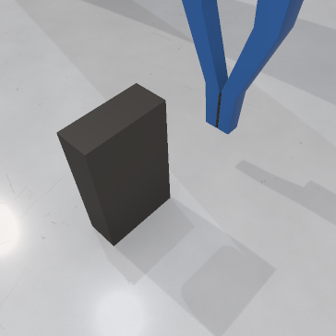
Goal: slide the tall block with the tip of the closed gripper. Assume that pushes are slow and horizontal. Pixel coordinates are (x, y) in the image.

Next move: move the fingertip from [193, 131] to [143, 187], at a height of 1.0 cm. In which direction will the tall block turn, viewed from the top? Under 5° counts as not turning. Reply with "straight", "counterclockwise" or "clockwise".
straight
